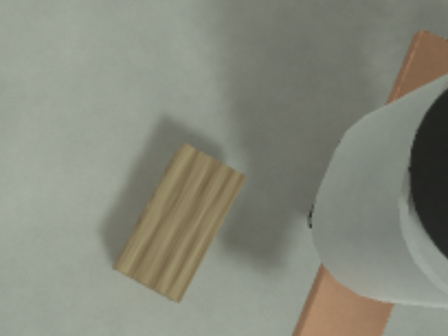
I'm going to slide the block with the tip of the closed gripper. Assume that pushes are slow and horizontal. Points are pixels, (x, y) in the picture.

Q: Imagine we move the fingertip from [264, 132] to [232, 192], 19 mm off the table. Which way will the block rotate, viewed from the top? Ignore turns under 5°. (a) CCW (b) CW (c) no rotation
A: b
